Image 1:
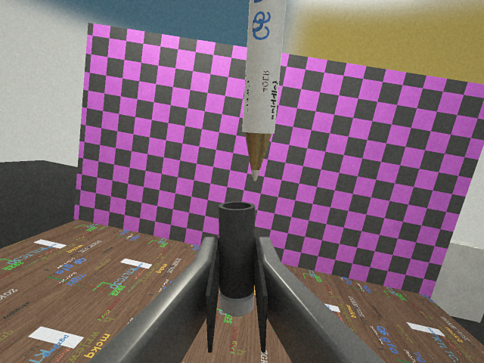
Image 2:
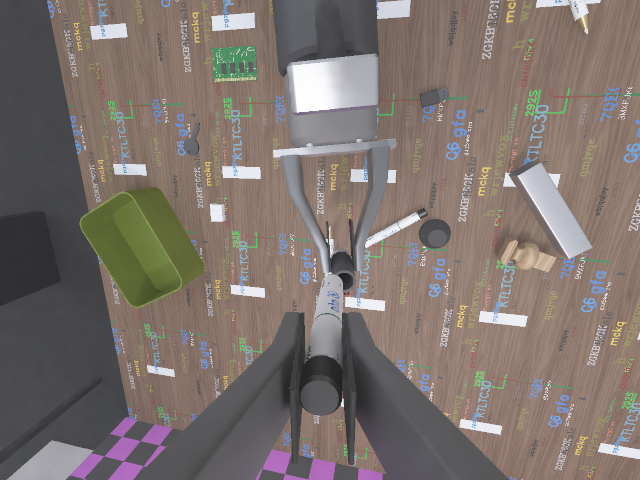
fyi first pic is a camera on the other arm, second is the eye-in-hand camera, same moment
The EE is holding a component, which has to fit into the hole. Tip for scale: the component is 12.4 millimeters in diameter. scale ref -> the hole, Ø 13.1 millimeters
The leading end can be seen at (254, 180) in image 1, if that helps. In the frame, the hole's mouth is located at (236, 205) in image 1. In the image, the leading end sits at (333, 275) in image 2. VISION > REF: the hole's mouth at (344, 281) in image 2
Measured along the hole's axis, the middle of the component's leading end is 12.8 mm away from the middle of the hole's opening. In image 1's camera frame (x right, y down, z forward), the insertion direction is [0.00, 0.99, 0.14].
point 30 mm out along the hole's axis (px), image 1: (236, 139)
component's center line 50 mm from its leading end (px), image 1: (264, 43)
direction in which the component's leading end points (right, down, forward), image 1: [-0.05, 0.96, 0.26]
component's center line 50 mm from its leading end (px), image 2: (330, 303)
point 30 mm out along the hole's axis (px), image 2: (347, 301)
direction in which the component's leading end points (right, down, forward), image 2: [0.09, -0.17, 0.98]
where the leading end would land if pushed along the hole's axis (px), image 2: (332, 268)
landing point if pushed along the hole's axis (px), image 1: (254, 211)
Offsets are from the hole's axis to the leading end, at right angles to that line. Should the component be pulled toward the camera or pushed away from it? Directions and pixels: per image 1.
pushed
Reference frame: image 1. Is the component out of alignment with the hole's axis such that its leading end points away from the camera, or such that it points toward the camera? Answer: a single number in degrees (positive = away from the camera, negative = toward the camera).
7
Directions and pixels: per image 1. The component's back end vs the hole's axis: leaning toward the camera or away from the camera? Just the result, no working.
toward
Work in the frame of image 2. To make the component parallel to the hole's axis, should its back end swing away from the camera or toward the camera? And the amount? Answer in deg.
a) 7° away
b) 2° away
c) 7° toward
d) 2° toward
a
